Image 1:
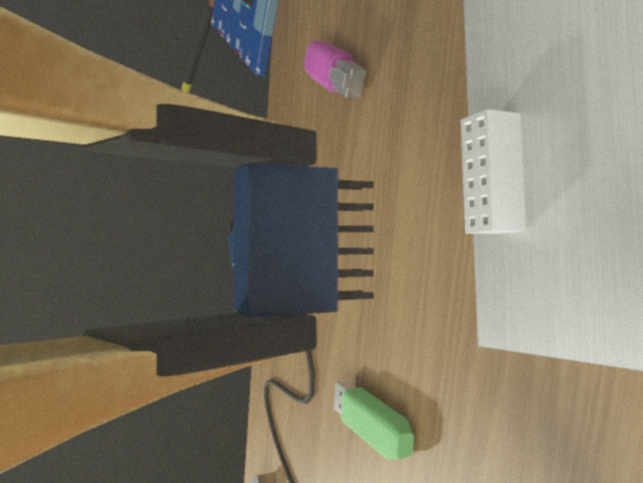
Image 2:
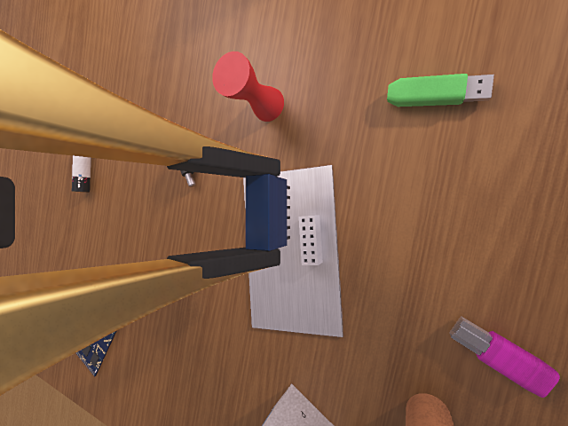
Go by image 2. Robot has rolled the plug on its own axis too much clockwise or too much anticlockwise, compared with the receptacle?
clockwise

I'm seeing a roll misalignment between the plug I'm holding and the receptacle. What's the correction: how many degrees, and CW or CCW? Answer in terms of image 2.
4° CCW

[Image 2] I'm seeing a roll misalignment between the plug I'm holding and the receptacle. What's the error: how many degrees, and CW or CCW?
4° CW

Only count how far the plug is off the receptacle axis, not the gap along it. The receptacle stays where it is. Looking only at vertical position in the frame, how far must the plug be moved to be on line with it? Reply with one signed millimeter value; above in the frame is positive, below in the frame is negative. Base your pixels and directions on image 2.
-17.7 mm

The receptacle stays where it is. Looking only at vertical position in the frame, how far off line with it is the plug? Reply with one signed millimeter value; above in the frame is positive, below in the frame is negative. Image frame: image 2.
+17.7 mm

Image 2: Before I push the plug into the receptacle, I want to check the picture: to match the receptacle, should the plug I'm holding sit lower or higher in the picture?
lower
